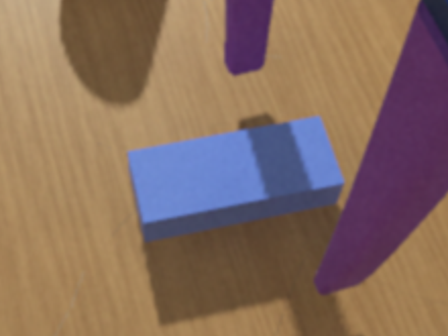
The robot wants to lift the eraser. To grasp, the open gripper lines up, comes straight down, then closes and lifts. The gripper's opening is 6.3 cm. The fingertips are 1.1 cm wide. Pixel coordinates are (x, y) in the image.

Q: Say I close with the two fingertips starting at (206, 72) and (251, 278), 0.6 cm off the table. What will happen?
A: It's held firmly, and lifts cleanly.
